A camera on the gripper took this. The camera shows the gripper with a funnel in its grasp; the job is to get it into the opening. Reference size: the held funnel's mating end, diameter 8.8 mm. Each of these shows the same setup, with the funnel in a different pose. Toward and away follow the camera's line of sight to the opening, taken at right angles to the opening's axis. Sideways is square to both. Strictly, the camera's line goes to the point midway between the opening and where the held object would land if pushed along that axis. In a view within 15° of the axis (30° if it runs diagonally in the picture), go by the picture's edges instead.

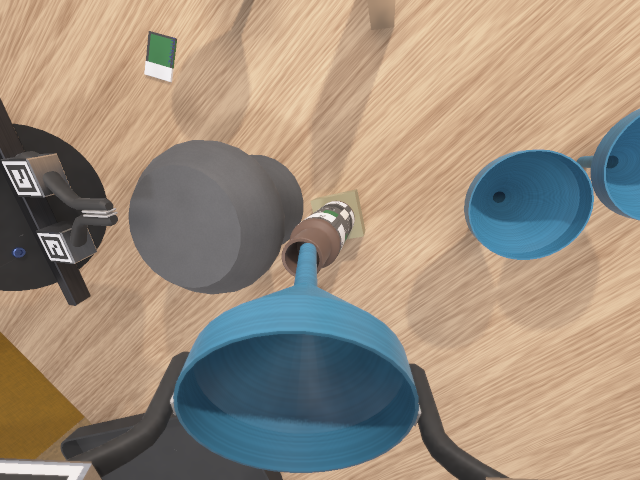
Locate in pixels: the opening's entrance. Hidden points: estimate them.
(301, 258)
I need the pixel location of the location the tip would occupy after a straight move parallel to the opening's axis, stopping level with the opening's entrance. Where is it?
(309, 248)

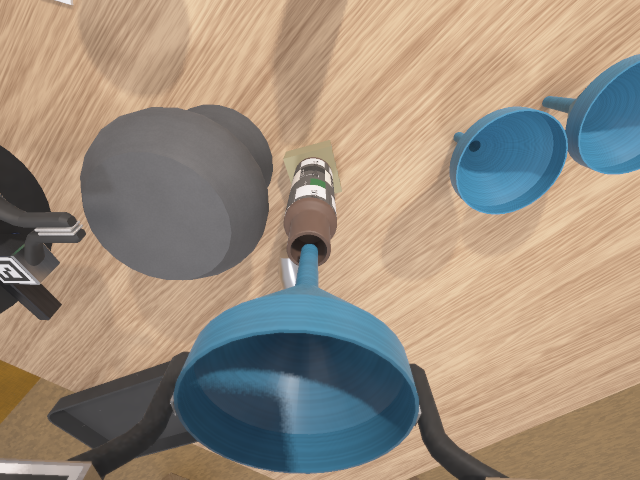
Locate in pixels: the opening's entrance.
(308, 250)
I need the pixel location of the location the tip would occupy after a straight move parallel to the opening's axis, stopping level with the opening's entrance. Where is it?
(309, 250)

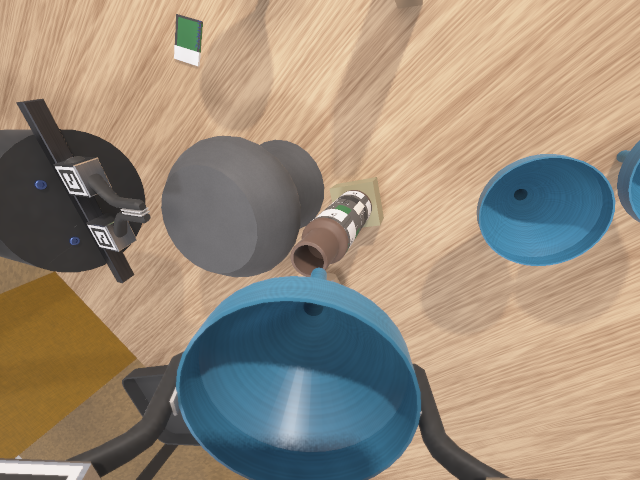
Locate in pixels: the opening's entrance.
(308, 260)
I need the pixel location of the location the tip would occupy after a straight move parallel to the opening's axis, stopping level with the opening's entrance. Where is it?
(326, 264)

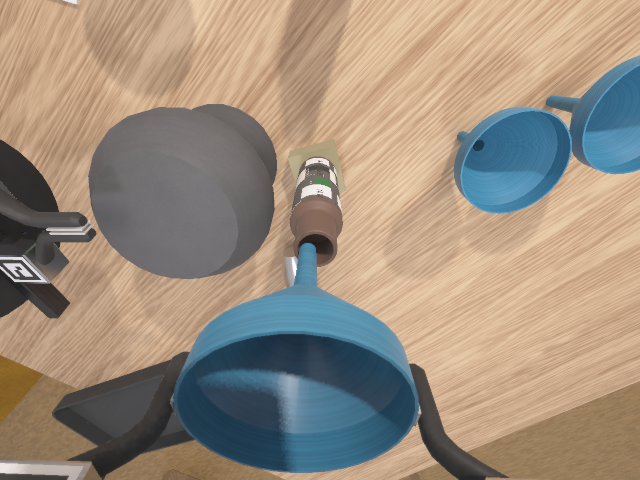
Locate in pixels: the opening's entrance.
(315, 249)
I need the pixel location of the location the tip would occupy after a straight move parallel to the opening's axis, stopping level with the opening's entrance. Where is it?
(308, 248)

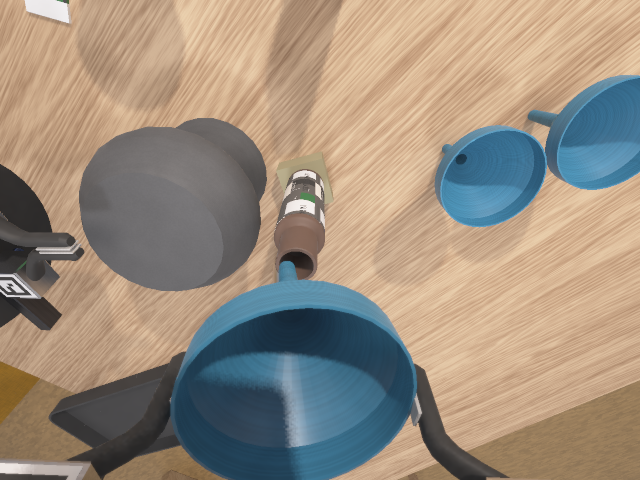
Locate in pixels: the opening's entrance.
(296, 266)
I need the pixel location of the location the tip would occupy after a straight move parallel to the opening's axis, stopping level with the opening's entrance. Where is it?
(287, 263)

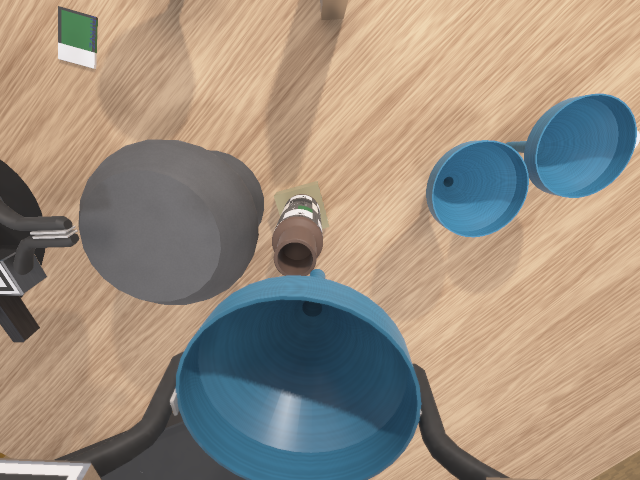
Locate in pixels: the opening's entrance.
(295, 259)
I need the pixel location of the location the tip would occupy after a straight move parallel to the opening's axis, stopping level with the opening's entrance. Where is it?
(317, 274)

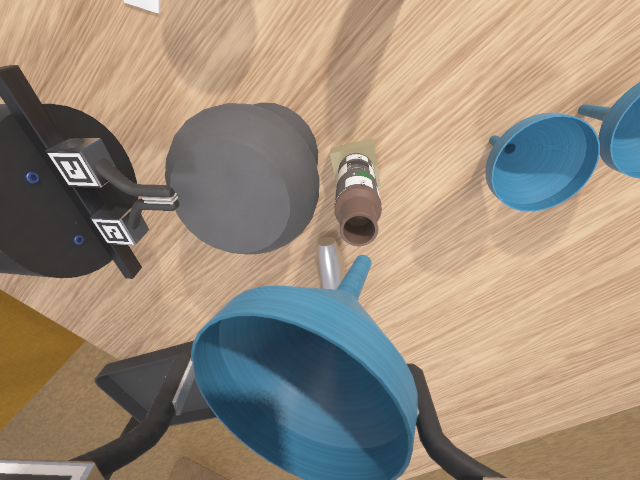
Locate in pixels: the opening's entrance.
(358, 230)
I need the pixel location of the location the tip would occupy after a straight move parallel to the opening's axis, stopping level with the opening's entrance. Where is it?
(361, 231)

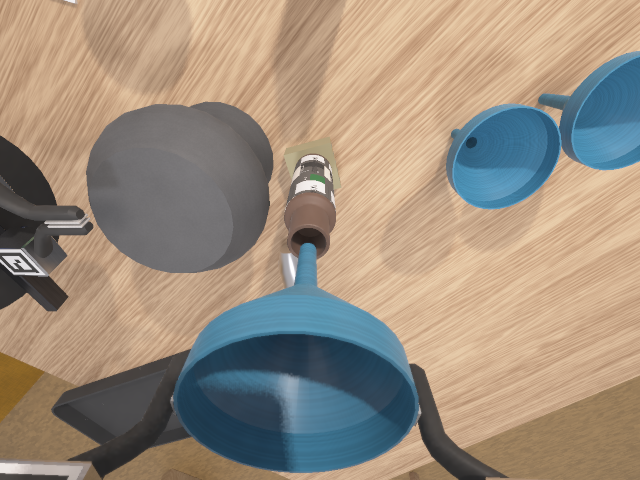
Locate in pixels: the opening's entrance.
(308, 243)
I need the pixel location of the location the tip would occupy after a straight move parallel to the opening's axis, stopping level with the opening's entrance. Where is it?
(308, 243)
